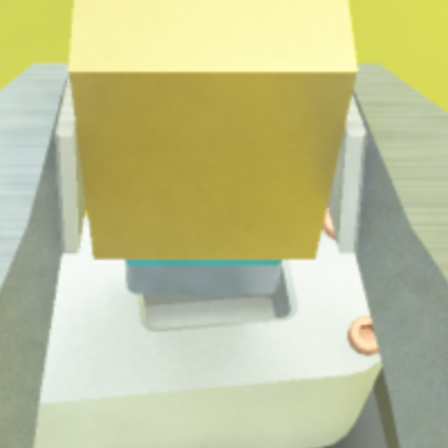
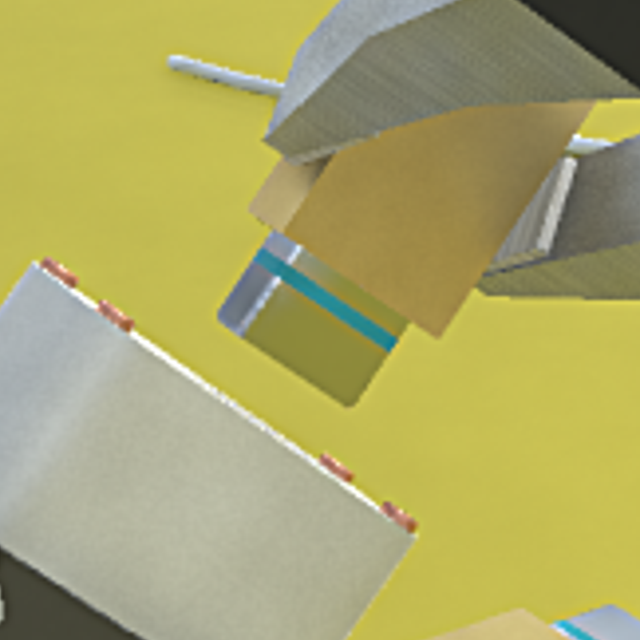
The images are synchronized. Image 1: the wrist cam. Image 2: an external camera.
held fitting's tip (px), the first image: (201, 265)
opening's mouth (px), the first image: (216, 288)
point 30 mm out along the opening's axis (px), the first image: (230, 186)
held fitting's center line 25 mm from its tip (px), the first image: (205, 175)
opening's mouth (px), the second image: (259, 423)
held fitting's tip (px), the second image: (282, 364)
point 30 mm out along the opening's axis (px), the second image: (381, 251)
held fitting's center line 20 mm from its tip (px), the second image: (360, 247)
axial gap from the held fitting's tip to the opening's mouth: 8.7 mm
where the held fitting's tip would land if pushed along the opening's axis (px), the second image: (246, 414)
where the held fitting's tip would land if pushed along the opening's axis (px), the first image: (198, 291)
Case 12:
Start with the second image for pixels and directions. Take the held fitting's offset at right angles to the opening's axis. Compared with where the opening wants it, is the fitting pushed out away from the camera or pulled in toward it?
Pulled in
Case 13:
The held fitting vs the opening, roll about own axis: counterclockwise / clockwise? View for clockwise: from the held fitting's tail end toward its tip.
clockwise
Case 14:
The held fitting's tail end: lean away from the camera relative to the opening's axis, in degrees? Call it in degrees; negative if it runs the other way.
-1
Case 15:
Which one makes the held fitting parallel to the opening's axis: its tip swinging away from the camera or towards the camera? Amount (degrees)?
1 degree towards
